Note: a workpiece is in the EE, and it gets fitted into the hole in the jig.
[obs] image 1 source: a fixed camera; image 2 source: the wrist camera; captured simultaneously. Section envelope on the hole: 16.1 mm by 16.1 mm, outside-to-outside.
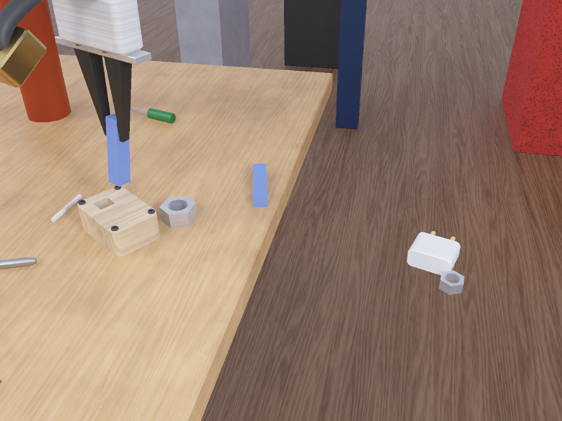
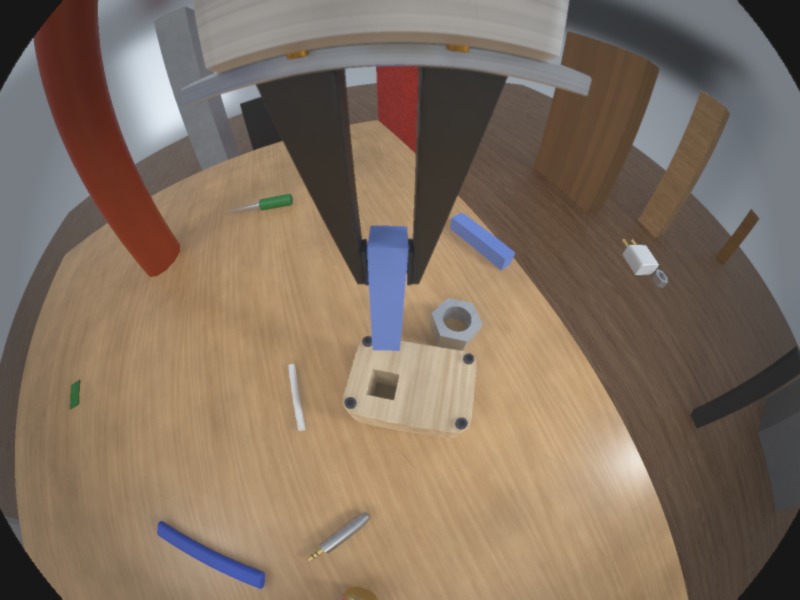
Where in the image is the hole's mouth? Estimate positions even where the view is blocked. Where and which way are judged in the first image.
(103, 203)
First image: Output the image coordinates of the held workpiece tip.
(119, 181)
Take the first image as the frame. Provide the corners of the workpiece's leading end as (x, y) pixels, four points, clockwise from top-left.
(108, 181), (120, 177), (130, 181), (119, 186)
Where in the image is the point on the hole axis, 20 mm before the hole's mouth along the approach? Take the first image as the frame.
(100, 185)
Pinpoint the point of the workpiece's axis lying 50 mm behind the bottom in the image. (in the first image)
(117, 135)
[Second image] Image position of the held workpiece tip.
(386, 339)
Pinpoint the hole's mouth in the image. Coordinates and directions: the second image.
(383, 384)
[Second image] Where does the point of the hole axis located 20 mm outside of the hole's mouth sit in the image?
(380, 372)
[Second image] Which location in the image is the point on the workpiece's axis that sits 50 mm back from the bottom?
(387, 272)
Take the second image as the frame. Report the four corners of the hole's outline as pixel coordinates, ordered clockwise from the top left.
(372, 368), (399, 374), (393, 400), (366, 394)
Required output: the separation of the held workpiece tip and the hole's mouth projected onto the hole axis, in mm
14 mm
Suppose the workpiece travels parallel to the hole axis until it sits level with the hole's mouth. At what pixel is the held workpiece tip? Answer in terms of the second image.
(387, 350)
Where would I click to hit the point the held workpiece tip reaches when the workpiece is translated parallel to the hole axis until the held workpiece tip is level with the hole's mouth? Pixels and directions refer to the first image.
(122, 194)
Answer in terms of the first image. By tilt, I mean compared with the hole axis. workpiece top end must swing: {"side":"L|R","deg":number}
{"side":"L","deg":8.0}
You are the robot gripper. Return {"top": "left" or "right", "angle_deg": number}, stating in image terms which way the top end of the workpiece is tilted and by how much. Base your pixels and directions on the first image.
{"top": "right", "angle_deg": 8.0}
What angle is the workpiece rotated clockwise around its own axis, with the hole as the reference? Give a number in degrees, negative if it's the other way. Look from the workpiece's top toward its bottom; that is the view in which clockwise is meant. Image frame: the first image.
-11.4
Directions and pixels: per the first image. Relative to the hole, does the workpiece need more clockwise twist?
Yes.
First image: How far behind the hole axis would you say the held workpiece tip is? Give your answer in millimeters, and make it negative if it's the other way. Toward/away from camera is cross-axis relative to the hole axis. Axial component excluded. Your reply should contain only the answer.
11
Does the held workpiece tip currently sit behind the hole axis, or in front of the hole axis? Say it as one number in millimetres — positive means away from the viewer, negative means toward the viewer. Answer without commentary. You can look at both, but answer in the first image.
11
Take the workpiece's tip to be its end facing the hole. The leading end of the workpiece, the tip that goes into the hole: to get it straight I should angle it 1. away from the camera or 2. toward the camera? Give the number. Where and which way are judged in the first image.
1
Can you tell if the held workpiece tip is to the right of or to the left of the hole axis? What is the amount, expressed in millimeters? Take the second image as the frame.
Right, 5 mm
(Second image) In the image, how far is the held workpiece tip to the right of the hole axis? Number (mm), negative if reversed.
5
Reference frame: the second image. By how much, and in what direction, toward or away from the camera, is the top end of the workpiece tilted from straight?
7.3° away from the camera
